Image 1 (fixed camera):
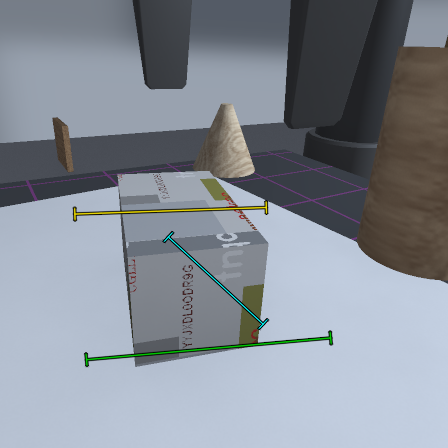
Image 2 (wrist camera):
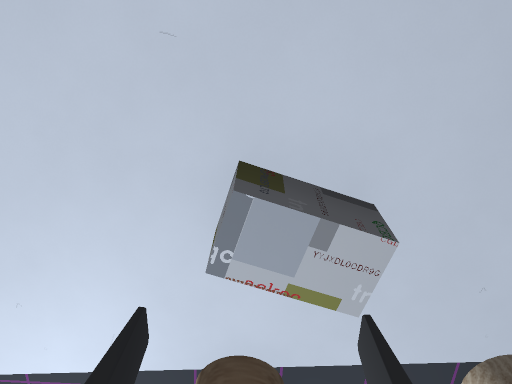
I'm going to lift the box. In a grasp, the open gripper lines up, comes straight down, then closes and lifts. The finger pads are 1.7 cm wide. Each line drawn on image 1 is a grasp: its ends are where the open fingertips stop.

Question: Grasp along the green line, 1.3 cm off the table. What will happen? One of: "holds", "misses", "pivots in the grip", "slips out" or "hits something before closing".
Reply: slips out
